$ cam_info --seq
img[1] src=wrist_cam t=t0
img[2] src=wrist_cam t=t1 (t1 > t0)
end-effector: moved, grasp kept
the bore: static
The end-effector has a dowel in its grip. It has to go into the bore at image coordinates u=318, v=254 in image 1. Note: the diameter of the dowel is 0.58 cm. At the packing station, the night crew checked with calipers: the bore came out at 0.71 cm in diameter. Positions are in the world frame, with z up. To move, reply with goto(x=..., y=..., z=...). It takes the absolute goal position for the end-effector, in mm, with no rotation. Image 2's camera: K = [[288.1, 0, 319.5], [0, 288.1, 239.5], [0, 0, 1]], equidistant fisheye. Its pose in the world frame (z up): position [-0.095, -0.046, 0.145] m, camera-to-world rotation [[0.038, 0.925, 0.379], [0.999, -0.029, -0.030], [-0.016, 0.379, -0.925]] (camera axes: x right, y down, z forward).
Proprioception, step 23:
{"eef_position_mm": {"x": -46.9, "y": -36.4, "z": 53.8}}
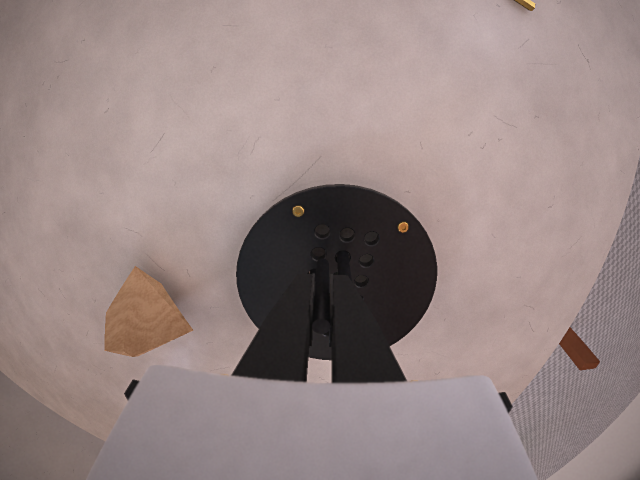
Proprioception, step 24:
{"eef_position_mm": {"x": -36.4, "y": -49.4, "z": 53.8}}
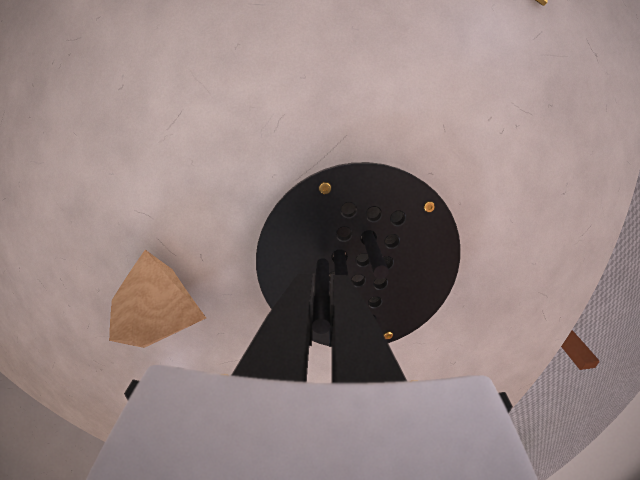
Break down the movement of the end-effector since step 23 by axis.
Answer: {"x": 10.5, "y": -13.0, "z": 0.0}
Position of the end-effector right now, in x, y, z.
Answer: {"x": -36.4, "y": -49.4, "z": 53.8}
